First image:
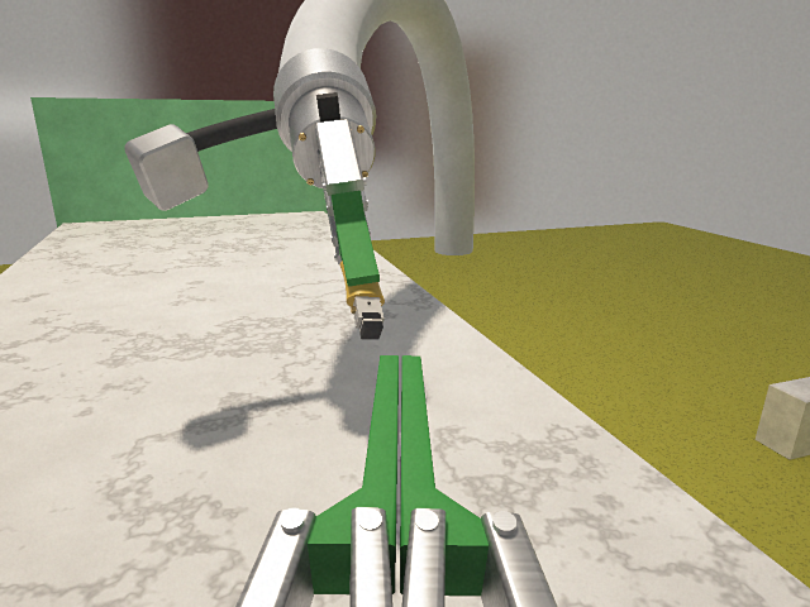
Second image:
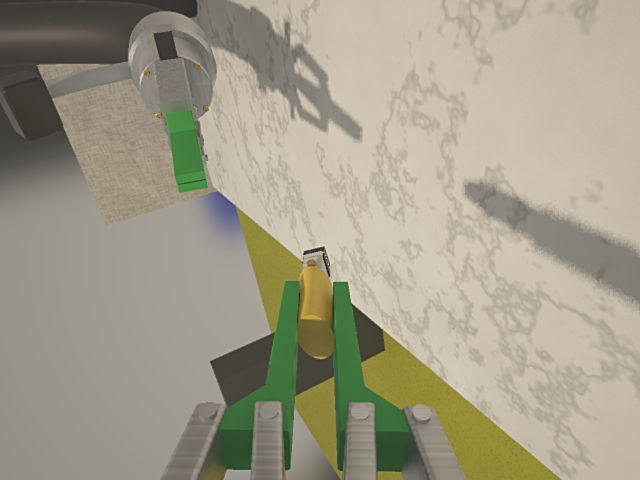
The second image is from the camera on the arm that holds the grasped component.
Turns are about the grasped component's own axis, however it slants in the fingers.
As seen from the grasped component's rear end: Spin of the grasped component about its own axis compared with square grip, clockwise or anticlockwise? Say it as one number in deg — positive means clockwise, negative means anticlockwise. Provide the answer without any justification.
-16.7
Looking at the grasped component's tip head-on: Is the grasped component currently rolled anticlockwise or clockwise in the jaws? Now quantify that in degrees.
16.7° clockwise
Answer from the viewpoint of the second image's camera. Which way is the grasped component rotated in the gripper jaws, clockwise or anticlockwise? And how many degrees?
16.7° anticlockwise
